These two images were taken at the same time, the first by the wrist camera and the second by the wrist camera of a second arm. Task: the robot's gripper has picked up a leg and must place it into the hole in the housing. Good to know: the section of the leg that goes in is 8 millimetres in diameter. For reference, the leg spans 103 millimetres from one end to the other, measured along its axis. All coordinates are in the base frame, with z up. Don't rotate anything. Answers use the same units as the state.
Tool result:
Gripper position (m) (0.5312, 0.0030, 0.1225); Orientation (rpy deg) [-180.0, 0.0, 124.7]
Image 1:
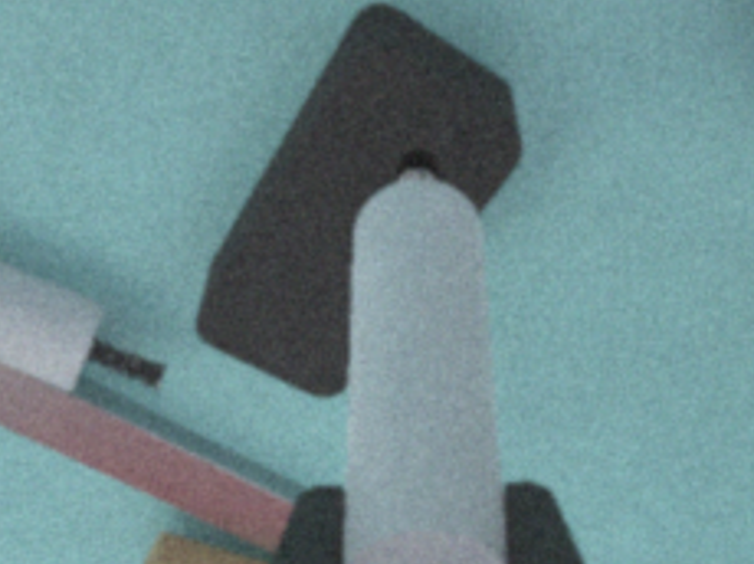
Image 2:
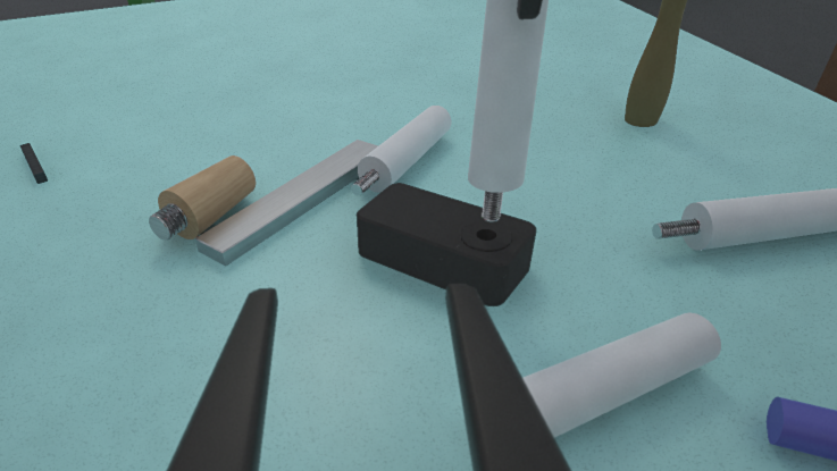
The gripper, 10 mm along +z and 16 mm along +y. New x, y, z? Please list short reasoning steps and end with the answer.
Now at (0.5312, 0.0030, 0.1225)
Move by (0.0000, 0.0160, 0.0100)
x: 0.5312 + 0.0000 = 0.5312
y: 0.0030 + 0.0160 = 0.0190
z: 0.1225 + 0.0100 = 0.1325
Final answer: (0.5312, 0.0190, 0.1325)
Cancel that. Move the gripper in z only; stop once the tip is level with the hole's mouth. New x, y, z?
(0.5312, 0.0030, 0.1133)
